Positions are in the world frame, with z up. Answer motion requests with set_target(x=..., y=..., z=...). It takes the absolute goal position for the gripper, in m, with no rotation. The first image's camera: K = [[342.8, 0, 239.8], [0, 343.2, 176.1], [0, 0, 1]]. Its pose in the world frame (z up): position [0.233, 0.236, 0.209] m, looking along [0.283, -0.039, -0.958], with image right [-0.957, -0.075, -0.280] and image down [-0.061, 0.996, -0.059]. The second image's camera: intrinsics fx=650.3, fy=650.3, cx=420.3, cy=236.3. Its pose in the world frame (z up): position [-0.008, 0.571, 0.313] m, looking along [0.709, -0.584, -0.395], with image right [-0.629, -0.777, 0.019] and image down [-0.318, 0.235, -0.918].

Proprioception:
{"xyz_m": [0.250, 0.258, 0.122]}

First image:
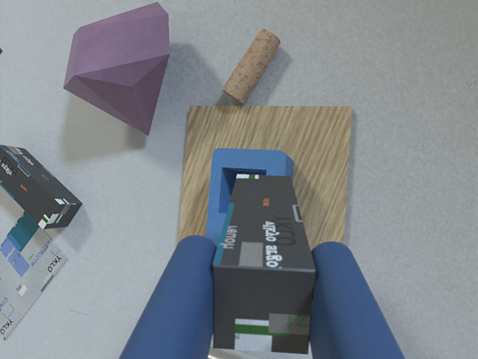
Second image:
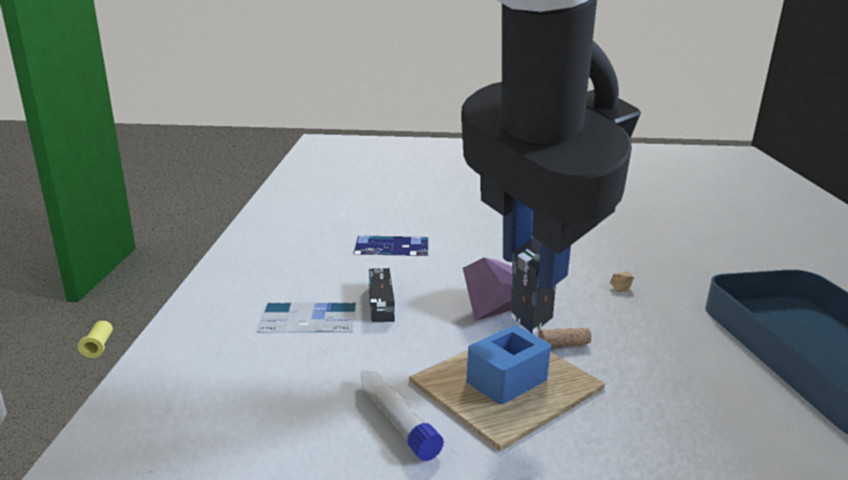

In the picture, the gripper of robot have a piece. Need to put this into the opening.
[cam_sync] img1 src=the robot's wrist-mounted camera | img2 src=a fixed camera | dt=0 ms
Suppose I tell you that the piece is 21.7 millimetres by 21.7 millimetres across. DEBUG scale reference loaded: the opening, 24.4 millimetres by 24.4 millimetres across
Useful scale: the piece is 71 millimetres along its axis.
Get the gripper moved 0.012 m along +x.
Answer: set_target(x=0.262, y=0.258, z=0.122)
